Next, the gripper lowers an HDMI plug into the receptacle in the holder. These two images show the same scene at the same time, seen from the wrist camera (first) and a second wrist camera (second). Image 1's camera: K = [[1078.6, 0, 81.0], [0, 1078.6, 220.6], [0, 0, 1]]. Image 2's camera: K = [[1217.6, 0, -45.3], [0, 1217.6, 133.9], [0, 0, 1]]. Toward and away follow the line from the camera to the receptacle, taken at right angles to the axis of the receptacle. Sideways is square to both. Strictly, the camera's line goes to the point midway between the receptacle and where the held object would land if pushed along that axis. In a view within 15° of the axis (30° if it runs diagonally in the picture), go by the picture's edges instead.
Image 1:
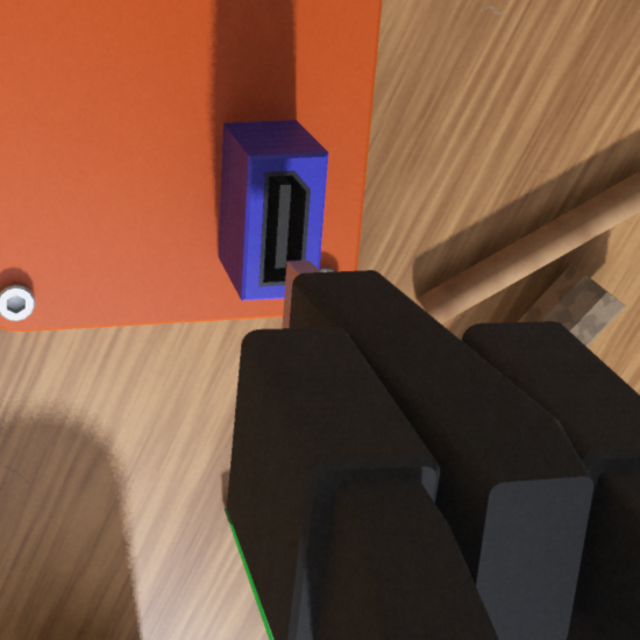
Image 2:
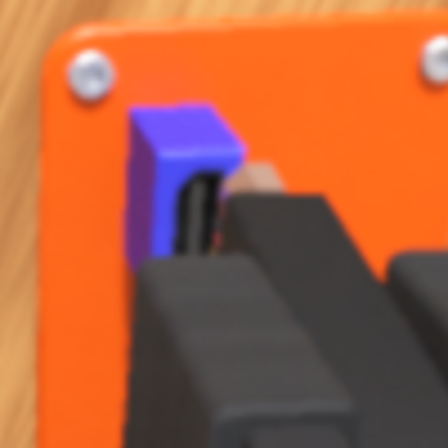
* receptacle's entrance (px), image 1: (284, 229)
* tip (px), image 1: (300, 316)
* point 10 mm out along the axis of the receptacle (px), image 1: (308, 262)
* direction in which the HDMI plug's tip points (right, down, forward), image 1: [-0.15, -0.30, 0.94]
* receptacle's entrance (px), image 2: (196, 230)
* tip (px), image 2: (238, 222)
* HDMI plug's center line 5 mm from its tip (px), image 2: (251, 248)
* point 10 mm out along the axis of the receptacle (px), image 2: (223, 273)
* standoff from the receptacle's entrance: 11.0 mm
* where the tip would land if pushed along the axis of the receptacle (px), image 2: (207, 178)
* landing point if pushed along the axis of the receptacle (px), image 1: (275, 276)

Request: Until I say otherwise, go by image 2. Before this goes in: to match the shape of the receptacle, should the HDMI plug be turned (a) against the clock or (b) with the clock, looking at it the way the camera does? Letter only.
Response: a

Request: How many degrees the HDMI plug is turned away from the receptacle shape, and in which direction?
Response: 2° clockwise

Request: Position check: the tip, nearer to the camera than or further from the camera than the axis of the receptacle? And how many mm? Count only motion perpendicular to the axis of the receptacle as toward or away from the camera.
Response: 4.9 mm nearer

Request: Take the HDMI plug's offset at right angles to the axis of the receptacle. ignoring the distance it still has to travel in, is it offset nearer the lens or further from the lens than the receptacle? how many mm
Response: nearer the lens, 4.9 mm

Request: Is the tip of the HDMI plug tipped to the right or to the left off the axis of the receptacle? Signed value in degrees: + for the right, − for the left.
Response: 5

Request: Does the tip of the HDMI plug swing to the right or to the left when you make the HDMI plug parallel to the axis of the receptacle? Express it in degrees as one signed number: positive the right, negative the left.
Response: -5

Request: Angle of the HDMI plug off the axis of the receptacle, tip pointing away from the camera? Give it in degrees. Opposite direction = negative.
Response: -2

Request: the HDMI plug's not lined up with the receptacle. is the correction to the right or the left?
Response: to the left
